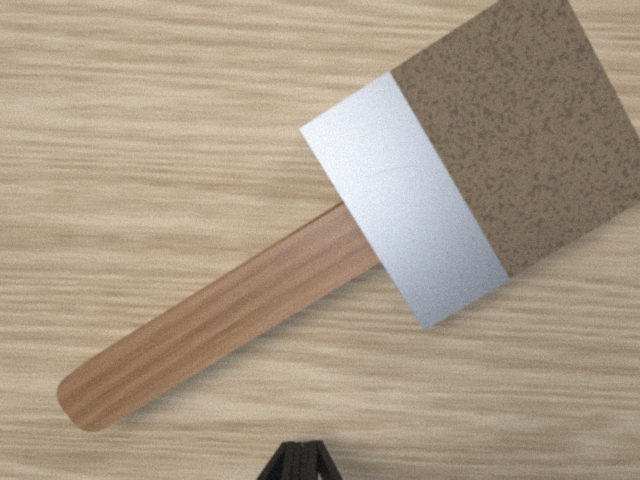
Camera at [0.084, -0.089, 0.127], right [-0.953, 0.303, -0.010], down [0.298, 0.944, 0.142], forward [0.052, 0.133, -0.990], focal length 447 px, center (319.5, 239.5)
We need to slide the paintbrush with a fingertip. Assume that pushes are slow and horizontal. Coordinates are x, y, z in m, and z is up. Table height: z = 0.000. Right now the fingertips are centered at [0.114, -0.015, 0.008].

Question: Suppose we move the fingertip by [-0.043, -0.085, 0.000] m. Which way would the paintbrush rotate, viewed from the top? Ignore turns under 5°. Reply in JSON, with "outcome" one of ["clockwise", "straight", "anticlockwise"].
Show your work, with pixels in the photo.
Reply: The push goes from [303, 453] to [361, 117].
In the photo, it goes mostly up.
The center of mass is at [385, 215].
The push's line passes left of the center of mass.
Pushing up, left of the center of mass, turns it clockwise.
Answer: {"outcome": "clockwise"}

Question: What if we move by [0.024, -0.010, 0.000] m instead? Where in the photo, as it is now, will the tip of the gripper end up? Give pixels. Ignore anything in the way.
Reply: [212, 445]

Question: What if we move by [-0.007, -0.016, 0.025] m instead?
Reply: [307, 448]
